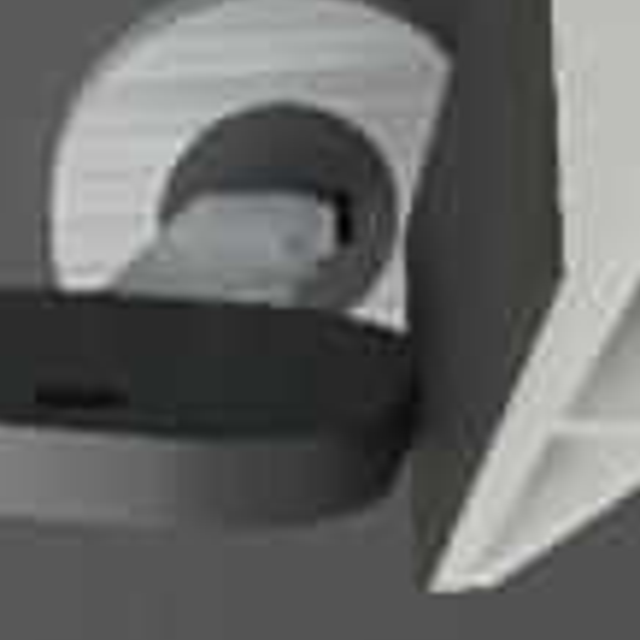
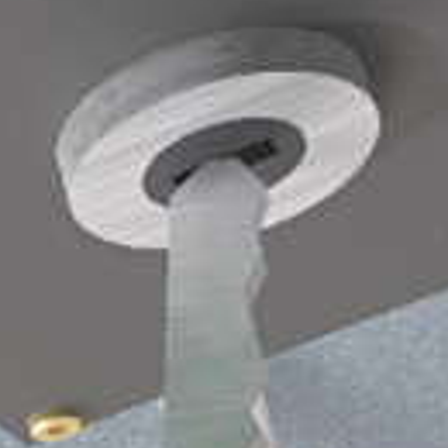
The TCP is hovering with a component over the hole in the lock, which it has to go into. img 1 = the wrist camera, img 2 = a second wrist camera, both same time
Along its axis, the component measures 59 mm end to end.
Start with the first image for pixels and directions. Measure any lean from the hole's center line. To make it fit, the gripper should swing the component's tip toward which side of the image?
Left
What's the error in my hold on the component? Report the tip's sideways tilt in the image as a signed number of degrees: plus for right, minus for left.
11°
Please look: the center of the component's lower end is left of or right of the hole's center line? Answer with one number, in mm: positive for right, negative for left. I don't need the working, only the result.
0
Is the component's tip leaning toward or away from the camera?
It's leaning away from the camera.
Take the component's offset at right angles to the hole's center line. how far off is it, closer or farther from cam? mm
closer, 1 mm
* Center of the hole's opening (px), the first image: (278,222)
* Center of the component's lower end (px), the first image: (279,216)
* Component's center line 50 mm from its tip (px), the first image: (94,420)
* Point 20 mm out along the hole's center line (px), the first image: (303,352)
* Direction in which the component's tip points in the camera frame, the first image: [0.24, -0.38, 0.89]
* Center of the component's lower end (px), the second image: (224,168)
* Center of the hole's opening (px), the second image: (224,165)
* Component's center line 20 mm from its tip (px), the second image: (220,375)
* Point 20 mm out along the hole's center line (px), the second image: (284,374)
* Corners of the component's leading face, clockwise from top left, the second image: (205,162), (235,157), (243,175), (214,179)
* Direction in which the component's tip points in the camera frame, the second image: [0.02, -0.93, 0.38]
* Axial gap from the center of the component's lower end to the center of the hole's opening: 1 mm
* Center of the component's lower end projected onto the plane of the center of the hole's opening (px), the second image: (222,162)
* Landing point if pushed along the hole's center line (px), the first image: (278,212)
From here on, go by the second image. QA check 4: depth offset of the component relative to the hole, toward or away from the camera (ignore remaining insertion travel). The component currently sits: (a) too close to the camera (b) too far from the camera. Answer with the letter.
a
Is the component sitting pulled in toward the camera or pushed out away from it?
Pulled in toward the camera, 1 mm.
